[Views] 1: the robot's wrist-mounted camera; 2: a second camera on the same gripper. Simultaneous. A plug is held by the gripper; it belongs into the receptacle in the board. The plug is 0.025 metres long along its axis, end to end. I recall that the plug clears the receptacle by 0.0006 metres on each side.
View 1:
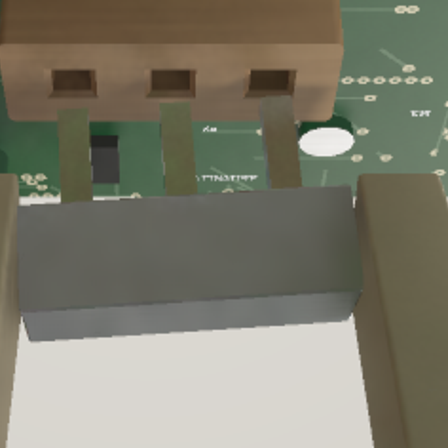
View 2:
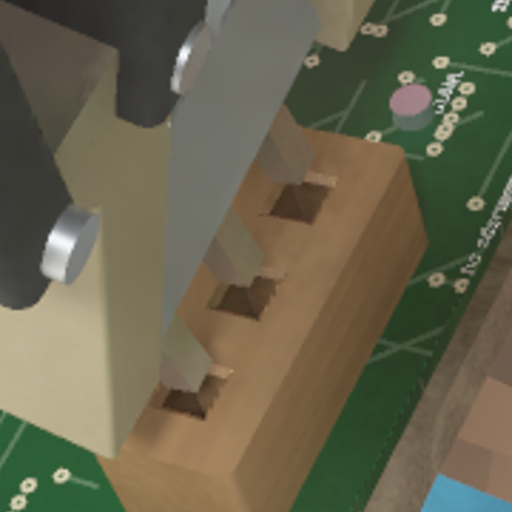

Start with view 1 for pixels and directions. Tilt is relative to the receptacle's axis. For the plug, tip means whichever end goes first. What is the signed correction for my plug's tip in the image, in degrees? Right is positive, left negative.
4°

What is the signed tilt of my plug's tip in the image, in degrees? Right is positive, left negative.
-4°

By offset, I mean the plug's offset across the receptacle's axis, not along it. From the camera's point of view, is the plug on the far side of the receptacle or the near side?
The near side

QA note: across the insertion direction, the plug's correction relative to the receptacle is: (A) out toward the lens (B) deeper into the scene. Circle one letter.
B

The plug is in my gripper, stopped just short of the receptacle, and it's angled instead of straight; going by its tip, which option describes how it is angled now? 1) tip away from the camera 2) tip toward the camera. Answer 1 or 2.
2
